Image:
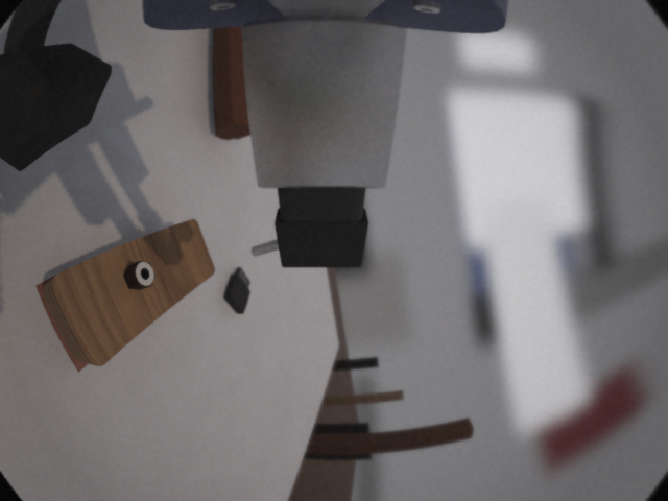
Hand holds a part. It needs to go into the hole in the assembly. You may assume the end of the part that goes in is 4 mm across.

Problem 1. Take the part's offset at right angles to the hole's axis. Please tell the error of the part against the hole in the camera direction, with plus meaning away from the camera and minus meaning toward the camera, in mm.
+24.2 mm

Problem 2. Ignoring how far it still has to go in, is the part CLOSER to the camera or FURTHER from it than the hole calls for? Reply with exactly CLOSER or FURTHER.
FURTHER

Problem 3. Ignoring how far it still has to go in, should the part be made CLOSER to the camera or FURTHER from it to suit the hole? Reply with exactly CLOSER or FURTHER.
CLOSER
